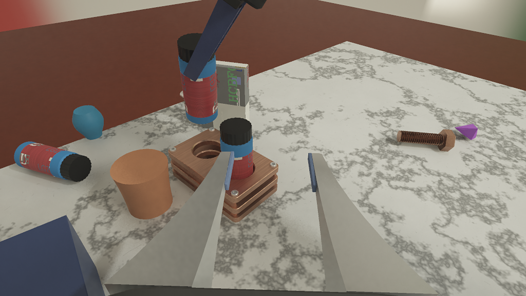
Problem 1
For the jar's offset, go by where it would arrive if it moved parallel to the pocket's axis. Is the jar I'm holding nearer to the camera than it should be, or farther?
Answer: It's nearer than it should be.

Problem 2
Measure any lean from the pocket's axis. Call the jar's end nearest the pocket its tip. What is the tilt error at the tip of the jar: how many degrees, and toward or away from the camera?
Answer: 10° away from the camera

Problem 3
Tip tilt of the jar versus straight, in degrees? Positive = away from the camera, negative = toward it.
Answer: +10°

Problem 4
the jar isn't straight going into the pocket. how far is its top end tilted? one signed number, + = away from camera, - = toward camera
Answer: -10°

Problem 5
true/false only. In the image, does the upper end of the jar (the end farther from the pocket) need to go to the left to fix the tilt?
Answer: true

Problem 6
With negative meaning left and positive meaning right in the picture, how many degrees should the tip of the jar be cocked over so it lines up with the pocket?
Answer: 2°

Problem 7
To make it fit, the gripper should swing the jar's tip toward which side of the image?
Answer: Right
